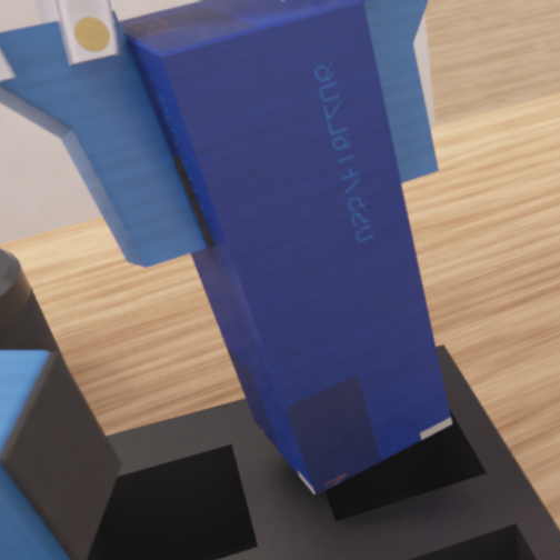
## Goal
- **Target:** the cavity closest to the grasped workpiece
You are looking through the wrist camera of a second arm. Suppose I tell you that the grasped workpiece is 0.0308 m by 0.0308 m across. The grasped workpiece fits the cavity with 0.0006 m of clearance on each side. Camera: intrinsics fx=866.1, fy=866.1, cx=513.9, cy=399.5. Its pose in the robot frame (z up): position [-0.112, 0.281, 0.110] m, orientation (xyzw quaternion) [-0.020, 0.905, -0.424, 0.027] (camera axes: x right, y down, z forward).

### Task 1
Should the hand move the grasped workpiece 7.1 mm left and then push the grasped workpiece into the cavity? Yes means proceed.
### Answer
No. That move goes the wrong way. Swing the grasped workpiece's back end 4.2 deg right and 4.3 deg to the near side, pivoting on its lower end. Roll it 12.9 deg clockwise, as seen from its back end. Shift the grasped workpiece 7.1 mm right. Then push it straight in.

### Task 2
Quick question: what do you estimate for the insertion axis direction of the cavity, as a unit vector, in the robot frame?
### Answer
[0.00, 0.00, -1.00]

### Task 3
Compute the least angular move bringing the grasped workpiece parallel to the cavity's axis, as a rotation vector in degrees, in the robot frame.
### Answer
[-3, -5, 0]

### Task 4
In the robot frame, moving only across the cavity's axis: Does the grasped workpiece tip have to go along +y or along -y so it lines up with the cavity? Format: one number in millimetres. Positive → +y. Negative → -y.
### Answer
-1.9

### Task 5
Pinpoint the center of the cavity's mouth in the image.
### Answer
(390, 447)

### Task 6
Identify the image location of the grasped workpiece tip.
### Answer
(351, 425)

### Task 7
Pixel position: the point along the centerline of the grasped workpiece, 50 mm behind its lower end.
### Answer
(284, 200)

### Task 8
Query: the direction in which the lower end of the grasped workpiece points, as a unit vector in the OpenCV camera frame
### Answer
[0.12, 0.80, 0.59]

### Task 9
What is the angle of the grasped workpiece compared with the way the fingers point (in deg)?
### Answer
16.9 deg

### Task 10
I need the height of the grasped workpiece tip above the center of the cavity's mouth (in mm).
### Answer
8.1 mm

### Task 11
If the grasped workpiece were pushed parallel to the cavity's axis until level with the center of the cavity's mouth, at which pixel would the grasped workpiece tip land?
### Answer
(357, 453)

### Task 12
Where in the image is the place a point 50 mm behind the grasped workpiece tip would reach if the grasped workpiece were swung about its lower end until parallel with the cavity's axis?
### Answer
(306, 205)

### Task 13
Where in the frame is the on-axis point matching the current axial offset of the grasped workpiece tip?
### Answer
(385, 419)
